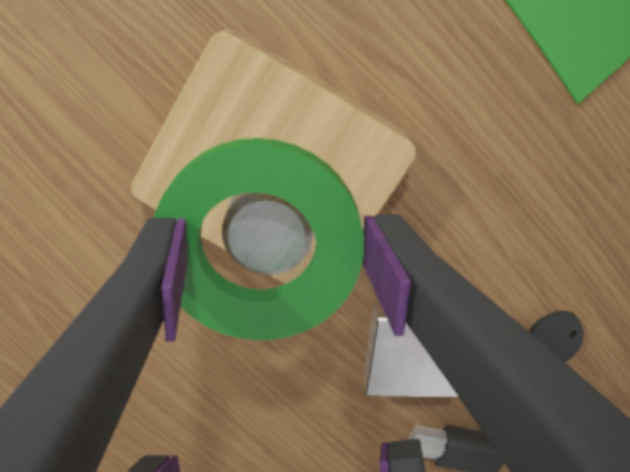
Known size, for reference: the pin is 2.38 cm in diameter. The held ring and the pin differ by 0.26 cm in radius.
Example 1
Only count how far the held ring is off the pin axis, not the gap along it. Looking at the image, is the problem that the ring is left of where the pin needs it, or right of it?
It's left of it.
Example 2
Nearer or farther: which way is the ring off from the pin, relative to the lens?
Nearer
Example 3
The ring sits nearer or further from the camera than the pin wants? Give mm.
Nearer, 0.7 mm.
